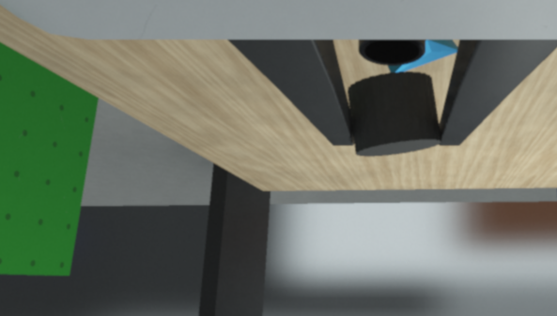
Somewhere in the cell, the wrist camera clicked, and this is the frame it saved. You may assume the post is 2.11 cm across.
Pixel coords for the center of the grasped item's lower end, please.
(389, 84)
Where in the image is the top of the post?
(392, 52)
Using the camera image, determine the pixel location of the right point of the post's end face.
(424, 52)
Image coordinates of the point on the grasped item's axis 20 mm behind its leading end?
(398, 145)
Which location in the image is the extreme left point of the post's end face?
(359, 51)
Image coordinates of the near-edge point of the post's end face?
(392, 36)
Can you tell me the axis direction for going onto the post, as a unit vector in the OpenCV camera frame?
[0.00, -0.97, 0.26]
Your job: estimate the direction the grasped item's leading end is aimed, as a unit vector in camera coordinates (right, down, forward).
[-0.14, -0.98, 0.14]
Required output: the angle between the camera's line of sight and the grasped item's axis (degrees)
75°
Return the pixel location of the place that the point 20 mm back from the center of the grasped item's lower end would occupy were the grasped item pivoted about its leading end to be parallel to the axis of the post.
(389, 144)
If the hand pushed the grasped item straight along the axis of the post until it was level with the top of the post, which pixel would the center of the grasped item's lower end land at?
(389, 62)
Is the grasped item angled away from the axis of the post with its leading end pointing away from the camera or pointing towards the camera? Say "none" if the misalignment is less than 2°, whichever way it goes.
towards
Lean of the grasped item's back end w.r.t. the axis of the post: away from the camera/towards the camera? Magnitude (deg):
away, 7°
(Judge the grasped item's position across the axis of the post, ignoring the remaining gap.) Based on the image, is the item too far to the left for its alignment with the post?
Yes
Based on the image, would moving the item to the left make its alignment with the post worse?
Yes
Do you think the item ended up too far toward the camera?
No
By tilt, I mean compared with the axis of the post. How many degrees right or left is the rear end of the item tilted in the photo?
8° right.
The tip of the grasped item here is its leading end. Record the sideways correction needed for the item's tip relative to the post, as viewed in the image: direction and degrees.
Right, 8°
